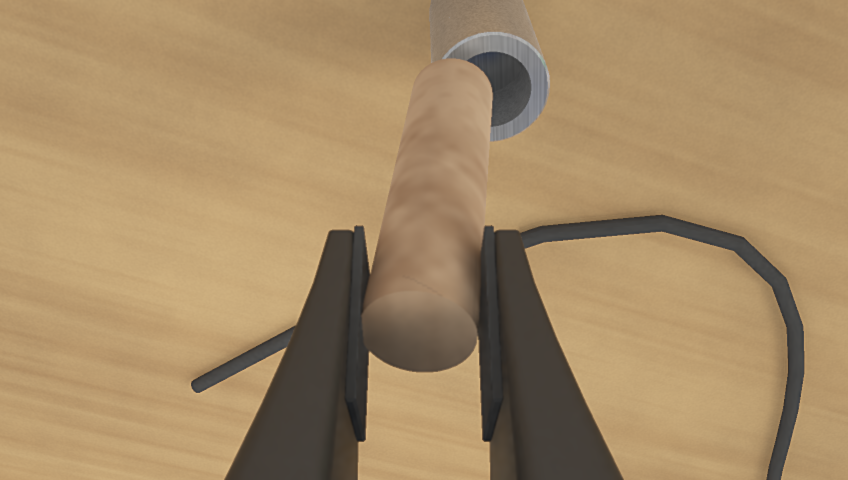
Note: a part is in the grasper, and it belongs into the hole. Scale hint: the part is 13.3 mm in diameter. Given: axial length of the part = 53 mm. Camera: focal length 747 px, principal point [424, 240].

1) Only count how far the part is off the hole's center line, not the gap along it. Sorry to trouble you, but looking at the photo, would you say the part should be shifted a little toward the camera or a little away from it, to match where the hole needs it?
away

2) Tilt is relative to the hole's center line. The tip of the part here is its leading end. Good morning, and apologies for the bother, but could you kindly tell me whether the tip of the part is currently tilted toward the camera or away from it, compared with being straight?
Toward

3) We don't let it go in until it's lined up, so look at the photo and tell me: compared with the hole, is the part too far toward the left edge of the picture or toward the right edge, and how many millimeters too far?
Toward the left edge, 6.6 mm

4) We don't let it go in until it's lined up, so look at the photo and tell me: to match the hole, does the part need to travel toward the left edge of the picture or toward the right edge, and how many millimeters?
Toward the right edge, 6.6 mm

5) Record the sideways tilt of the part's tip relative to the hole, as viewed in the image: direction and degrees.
Right, 7°

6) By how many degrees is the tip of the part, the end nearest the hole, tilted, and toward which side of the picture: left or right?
7° to the right

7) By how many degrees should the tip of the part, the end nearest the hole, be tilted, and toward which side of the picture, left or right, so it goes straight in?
7° to the left
